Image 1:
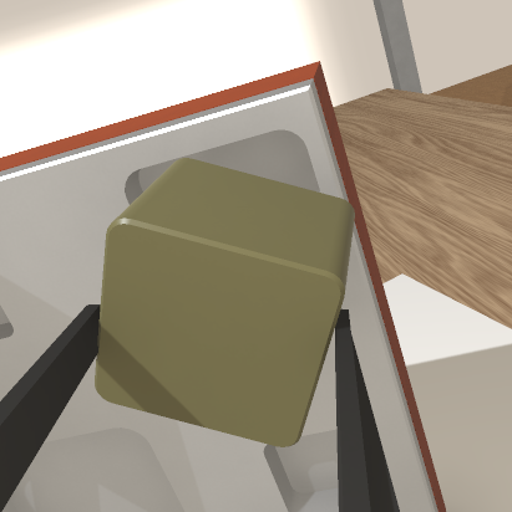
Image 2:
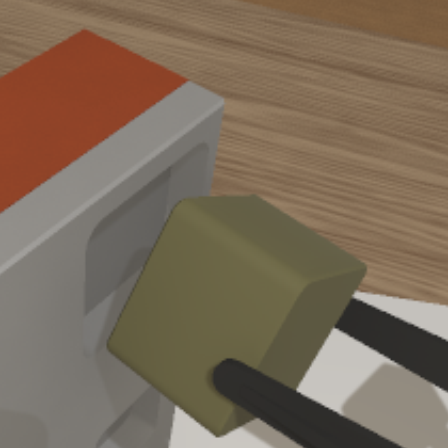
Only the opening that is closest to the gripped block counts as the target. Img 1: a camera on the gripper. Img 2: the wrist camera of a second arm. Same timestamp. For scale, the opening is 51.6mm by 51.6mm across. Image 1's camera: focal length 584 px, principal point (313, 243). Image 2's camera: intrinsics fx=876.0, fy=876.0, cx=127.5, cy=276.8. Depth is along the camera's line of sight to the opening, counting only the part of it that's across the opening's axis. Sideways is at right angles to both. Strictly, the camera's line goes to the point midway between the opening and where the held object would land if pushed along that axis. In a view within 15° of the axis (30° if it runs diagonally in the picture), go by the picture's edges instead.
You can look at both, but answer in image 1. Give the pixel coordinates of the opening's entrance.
(238, 237)
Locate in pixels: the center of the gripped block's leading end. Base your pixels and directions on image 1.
(249, 258)
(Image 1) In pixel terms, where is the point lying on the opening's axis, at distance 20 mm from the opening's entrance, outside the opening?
(224, 269)
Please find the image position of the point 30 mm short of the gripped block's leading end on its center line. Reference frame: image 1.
(219, 322)
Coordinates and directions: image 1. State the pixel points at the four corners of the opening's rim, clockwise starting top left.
(116, 175), (299, 123), (352, 295), (186, 333)
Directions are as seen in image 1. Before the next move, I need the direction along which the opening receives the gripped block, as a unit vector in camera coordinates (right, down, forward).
[0.05, -0.40, 0.91]
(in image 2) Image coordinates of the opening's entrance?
(145, 252)
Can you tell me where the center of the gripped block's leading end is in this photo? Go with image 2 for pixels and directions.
(183, 269)
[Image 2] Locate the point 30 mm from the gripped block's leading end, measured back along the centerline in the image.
(271, 331)
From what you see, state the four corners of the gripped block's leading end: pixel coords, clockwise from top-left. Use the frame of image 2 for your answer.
(177, 198), (257, 195), (188, 325), (102, 350)
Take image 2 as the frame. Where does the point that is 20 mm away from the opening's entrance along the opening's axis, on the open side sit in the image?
(205, 287)
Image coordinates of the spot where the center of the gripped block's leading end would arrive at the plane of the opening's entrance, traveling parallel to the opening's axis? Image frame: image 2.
(154, 251)
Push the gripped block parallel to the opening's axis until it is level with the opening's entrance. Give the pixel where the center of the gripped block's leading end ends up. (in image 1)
(255, 243)
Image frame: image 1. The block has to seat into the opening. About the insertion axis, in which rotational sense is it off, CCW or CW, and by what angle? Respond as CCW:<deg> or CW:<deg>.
CW:30
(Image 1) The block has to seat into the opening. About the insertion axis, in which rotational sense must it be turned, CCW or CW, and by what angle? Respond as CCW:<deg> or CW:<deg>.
CCW:30
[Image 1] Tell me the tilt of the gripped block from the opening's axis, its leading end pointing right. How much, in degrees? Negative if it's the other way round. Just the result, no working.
2
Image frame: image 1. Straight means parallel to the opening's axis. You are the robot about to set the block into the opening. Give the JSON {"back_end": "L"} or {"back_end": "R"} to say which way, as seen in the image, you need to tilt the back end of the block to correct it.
{"back_end": "R"}
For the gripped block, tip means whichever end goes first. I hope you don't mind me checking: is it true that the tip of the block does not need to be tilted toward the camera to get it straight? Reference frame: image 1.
Yes
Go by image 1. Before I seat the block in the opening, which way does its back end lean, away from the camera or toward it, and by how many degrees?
Away from the camera, by 4 degrees.
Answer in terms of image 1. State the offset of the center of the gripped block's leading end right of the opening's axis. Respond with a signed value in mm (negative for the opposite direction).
5
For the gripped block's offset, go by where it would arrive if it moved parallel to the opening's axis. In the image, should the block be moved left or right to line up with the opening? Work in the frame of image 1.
Left
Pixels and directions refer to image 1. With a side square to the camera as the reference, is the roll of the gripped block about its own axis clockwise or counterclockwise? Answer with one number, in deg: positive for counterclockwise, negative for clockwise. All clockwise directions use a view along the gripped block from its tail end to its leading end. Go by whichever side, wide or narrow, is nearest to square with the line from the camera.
11
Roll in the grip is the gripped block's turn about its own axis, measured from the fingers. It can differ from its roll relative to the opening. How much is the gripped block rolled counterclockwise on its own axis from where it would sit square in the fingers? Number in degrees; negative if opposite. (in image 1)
-13
